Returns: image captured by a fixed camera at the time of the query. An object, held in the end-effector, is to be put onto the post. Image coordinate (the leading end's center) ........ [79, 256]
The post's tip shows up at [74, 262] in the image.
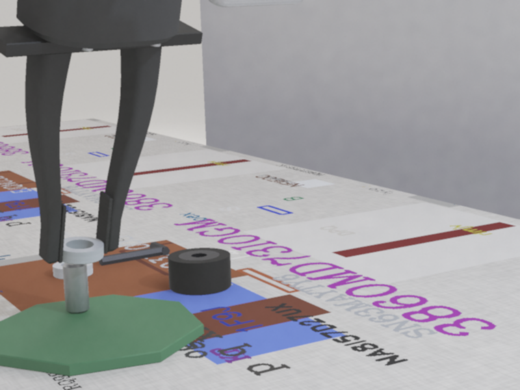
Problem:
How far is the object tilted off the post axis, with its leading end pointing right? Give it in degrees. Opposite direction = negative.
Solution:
-4
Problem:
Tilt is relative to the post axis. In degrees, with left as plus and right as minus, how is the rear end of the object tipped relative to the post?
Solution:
-4°
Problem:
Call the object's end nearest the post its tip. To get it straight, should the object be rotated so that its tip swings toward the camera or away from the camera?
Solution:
Toward the camera
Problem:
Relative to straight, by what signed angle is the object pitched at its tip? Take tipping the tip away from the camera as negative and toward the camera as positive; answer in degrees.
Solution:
-7°
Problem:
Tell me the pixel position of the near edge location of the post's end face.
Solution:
[74, 264]
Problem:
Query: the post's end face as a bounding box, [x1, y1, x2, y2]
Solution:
[65, 259, 83, 264]
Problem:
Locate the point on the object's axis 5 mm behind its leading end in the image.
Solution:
[79, 246]
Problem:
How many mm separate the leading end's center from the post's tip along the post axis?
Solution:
4.3 mm
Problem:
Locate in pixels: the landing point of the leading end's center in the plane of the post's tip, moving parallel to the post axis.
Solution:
[80, 264]
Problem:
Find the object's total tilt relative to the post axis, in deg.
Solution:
8°
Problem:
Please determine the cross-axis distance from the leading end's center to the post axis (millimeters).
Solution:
6.3 mm
